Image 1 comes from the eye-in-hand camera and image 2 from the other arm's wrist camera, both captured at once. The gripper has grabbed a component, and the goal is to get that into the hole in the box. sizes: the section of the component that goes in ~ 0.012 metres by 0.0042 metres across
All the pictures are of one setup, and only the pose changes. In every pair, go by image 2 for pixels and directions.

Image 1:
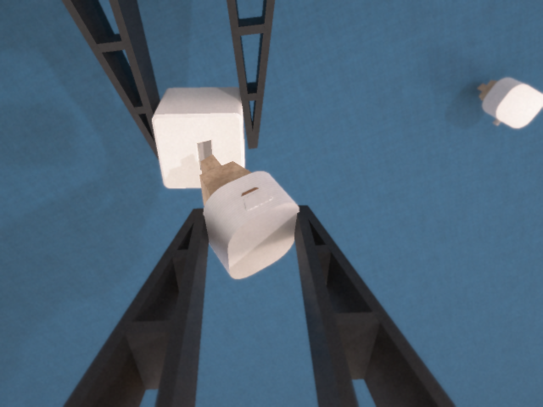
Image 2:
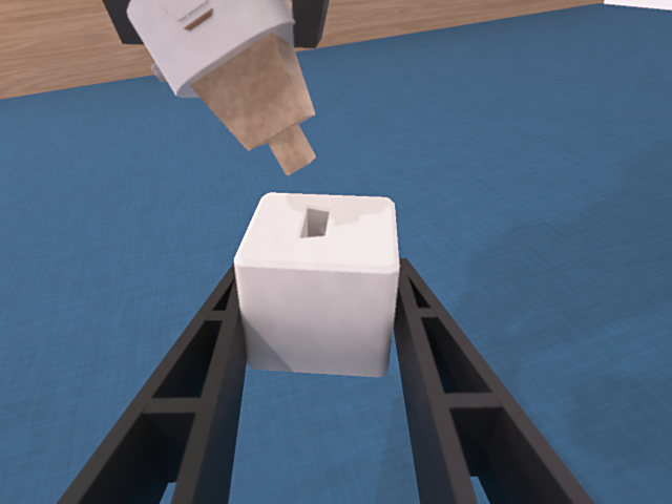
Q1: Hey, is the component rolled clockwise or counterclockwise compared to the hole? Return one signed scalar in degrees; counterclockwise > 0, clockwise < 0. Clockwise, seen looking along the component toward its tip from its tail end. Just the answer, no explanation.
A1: 2.9
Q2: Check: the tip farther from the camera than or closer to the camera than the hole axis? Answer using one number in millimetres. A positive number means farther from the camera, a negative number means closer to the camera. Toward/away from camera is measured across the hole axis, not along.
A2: -2.0
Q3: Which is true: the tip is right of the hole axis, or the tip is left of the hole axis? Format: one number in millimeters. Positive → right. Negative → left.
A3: -2.1
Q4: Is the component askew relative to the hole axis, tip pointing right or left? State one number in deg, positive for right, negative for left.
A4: 28.5

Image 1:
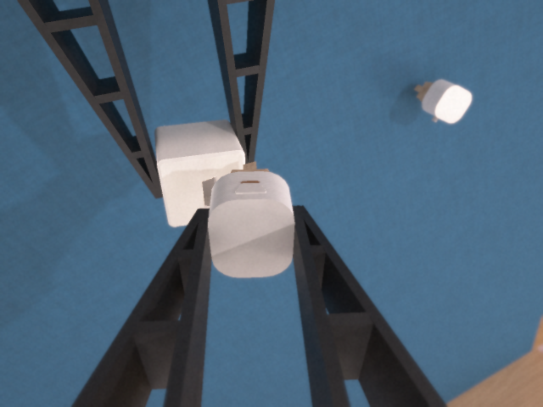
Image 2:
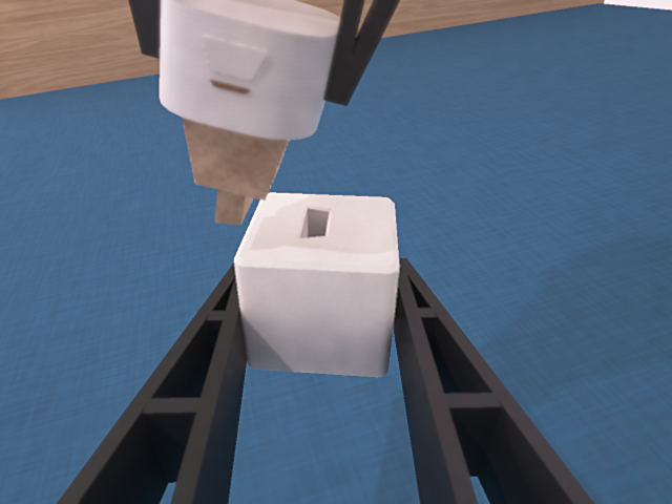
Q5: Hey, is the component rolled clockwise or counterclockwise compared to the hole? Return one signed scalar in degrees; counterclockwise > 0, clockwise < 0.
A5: 0.0
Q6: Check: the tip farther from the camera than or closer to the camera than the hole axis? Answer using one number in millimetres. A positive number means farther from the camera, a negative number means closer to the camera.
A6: -6.5
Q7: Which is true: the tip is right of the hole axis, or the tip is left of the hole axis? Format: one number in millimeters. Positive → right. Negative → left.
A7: -14.6
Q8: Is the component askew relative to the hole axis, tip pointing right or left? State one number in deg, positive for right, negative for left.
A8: -12.2

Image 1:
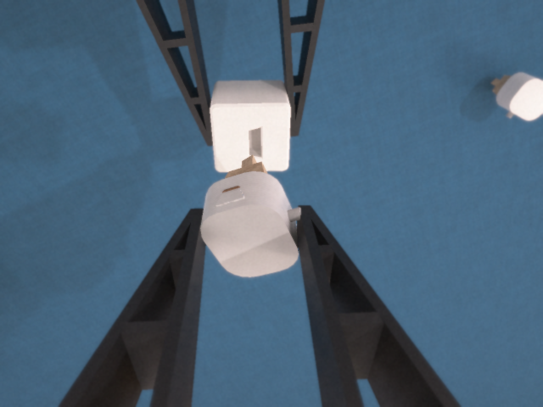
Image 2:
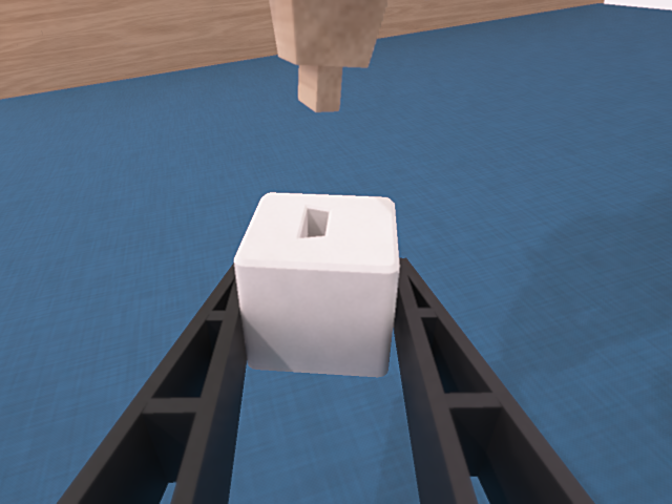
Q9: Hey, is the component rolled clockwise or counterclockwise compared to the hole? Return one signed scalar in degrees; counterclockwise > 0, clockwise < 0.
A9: 21.1
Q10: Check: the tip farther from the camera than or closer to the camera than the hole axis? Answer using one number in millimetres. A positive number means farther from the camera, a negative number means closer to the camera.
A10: -2.4
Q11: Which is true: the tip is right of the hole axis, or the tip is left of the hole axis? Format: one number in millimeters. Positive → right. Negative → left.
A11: 0.8
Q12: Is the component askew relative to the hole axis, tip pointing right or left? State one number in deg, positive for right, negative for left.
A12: -3.5
